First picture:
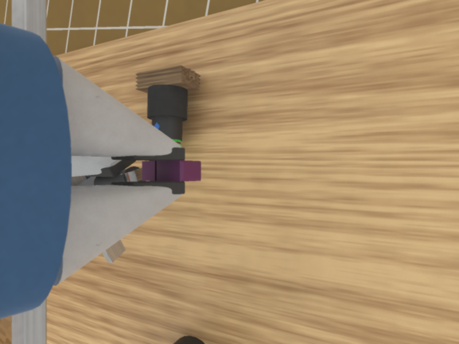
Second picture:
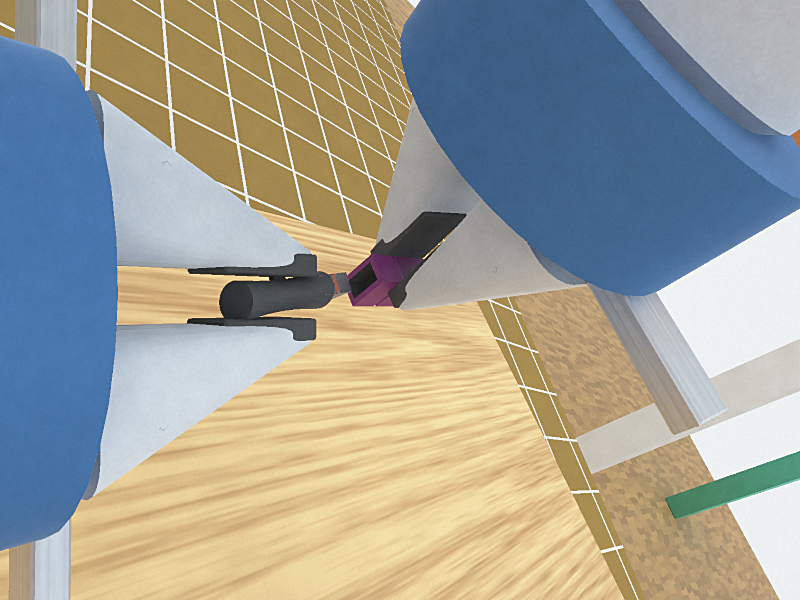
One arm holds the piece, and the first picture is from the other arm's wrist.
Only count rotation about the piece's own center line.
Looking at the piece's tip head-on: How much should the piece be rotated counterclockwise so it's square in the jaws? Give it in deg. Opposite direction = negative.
17
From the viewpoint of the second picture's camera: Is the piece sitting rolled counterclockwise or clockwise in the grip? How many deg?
Counterclockwise, 17°
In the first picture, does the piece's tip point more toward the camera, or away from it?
Toward
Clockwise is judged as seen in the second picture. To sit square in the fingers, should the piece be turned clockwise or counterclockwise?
Clockwise
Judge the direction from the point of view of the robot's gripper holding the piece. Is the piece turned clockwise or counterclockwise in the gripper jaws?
Counterclockwise
